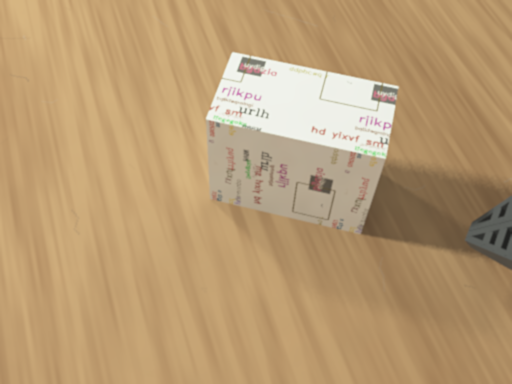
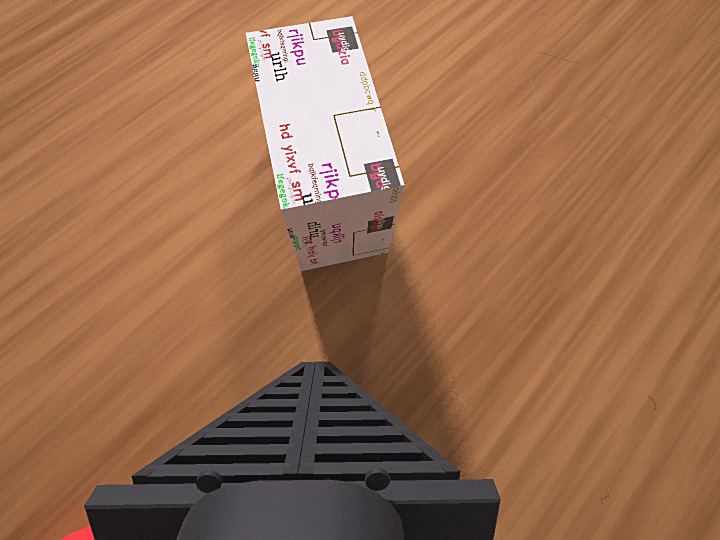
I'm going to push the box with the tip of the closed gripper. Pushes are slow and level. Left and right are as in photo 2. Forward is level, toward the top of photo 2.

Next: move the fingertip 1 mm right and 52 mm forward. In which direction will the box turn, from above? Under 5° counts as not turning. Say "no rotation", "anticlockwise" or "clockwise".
no rotation

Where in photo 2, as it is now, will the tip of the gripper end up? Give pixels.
(323, 227)

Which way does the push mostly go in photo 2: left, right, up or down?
up
